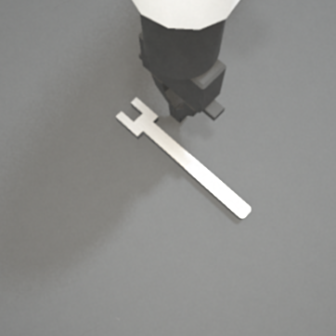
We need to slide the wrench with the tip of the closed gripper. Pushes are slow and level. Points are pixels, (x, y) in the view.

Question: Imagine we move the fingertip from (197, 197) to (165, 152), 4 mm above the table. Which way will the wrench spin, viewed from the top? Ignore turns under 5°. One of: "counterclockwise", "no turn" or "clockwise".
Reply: no turn
